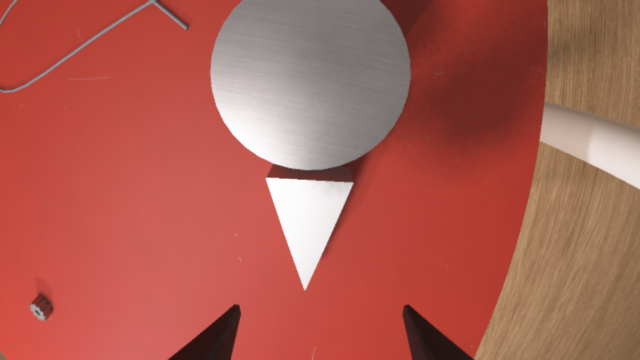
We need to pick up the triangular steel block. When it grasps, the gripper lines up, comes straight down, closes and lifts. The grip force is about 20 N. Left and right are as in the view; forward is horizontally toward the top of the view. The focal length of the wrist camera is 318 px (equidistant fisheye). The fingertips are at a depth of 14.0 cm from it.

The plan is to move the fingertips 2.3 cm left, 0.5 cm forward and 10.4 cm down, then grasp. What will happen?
It's held firmly, and lifts cleanly.

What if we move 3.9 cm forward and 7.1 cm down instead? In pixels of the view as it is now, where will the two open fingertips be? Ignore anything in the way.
[258, 180] and [385, 181]

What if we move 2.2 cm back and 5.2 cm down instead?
[261, 280] and [381, 280]

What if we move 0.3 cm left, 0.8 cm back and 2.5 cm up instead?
[224, 357] and [403, 359]

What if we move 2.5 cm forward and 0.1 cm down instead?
[233, 265] and [410, 265]

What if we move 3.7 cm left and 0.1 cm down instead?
[171, 300] and [325, 310]

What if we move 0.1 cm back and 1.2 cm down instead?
[245, 294] and [398, 295]

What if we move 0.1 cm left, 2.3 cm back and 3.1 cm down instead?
[253, 302] and [384, 302]
